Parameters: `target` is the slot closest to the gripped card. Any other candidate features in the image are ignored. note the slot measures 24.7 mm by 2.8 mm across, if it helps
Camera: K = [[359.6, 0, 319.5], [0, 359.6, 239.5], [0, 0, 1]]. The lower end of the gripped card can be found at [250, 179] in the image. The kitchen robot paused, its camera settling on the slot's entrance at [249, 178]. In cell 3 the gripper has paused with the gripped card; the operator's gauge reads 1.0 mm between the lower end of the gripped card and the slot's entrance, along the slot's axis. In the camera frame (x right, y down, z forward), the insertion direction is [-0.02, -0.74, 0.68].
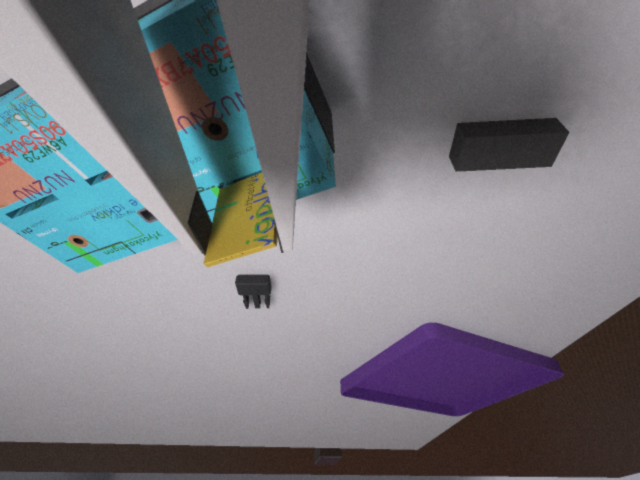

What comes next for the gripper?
Tilt the gripped card's rear end 4.6° to the near side, pivoting on its leading end. Twist it 2.3° clockwise, as seen from its rear end. Then slide it straight in.
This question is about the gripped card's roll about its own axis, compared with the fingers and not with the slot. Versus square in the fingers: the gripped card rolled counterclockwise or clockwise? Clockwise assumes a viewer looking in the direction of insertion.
counterclockwise
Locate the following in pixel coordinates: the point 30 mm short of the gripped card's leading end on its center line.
[239, 250]
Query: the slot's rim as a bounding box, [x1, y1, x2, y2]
[217, 163, 283, 191]
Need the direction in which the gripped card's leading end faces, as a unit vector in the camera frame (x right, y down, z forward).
[-0.02, -0.79, 0.61]
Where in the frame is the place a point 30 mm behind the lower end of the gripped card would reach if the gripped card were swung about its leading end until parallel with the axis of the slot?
[238, 244]
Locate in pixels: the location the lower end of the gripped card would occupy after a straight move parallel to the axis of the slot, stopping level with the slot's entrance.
[250, 177]
